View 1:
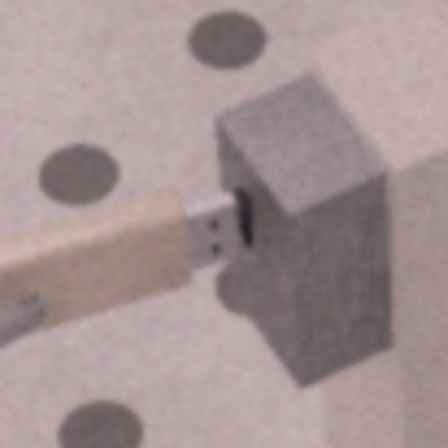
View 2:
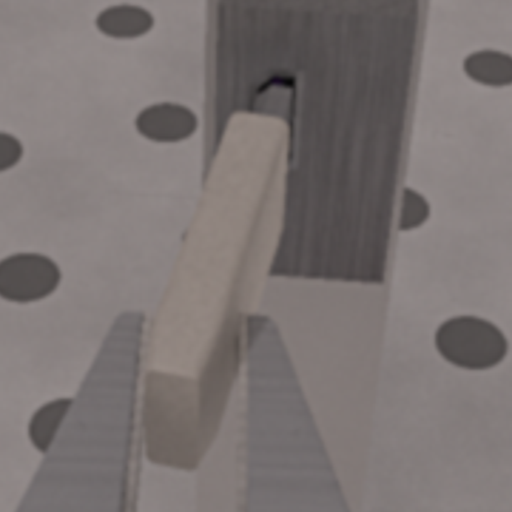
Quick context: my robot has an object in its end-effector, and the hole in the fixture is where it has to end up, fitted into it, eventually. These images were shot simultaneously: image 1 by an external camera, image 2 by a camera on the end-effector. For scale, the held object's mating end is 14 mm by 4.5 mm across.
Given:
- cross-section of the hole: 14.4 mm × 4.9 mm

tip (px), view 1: (235, 219)
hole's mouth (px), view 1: (243, 216)
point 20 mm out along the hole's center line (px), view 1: (135, 264)
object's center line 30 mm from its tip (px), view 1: (60, 272)
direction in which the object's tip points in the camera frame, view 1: [0.91, -0.30, 0.27]
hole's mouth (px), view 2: (274, 119)
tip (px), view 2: (273, 127)
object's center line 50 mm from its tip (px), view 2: (172, 418)
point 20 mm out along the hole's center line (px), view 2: (265, 224)
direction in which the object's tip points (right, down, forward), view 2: [0.23, -0.64, 0.74]
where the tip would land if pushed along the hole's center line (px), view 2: (274, 120)
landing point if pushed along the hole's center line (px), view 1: (243, 216)
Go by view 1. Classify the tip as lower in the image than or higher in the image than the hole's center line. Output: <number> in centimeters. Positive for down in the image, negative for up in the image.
0.00
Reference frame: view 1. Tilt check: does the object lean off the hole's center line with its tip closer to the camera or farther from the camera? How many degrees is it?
closer, 5 degrees
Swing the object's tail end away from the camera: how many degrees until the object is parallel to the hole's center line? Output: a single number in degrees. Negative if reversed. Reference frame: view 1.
-5
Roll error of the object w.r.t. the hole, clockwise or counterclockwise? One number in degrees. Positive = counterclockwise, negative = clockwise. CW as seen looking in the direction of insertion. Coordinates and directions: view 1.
0
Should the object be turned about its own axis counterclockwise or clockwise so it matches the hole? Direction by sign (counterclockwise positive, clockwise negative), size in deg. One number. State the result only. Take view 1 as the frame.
0
